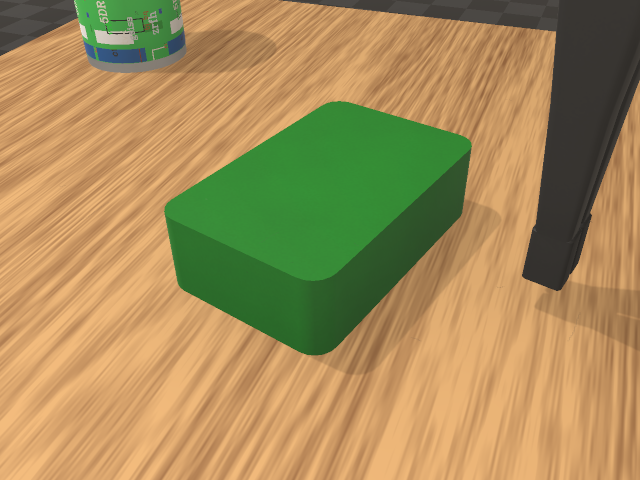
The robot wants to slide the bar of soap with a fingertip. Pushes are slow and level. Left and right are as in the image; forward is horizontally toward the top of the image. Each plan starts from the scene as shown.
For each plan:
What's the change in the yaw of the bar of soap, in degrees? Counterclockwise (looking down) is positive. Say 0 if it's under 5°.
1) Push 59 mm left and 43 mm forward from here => 23
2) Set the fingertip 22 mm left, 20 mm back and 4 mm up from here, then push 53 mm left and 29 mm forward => -24
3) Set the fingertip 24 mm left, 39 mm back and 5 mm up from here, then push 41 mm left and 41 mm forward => -10
